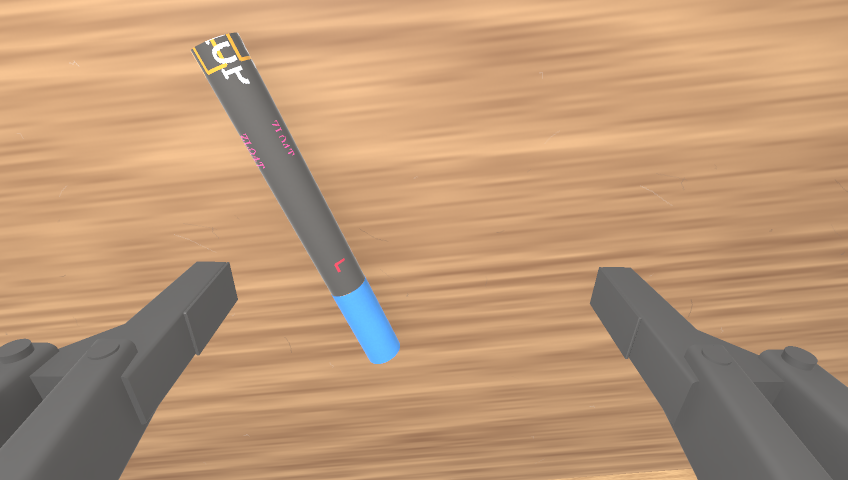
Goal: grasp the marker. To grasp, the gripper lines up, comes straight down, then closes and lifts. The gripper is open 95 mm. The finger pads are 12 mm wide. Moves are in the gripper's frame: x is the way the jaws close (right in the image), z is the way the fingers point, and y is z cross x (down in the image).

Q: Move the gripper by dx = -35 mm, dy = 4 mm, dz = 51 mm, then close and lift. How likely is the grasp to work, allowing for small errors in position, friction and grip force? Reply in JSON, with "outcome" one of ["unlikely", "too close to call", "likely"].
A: {"outcome": "unlikely"}

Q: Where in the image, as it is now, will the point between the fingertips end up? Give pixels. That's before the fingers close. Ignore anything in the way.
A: (325, 218)
